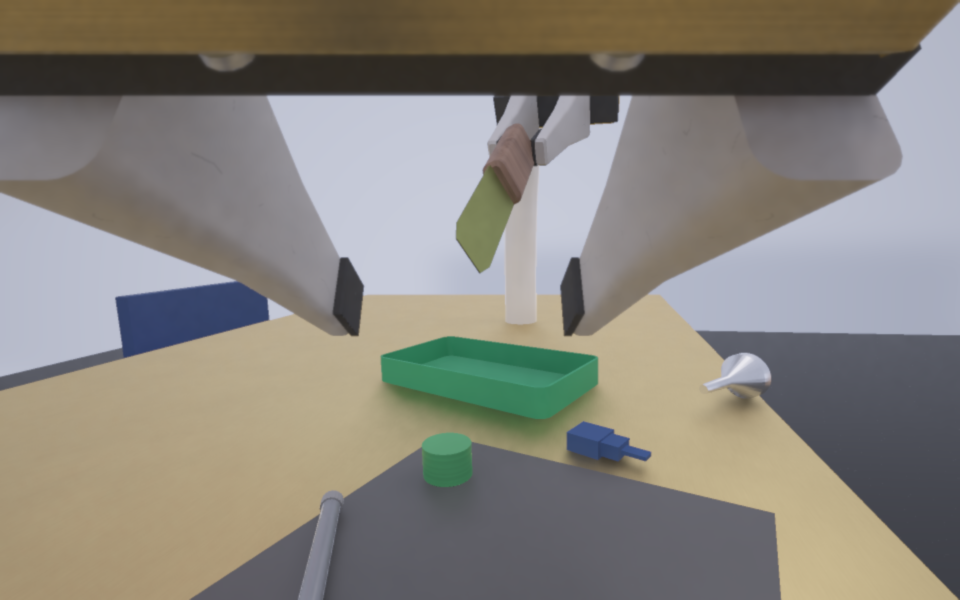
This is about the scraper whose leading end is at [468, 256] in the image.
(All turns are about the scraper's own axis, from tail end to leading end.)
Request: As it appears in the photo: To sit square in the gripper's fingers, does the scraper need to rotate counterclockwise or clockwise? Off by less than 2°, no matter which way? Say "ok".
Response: clockwise

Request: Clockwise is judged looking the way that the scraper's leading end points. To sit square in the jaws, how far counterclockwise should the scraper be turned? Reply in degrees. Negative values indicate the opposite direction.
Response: 23

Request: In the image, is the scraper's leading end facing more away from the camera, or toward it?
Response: toward
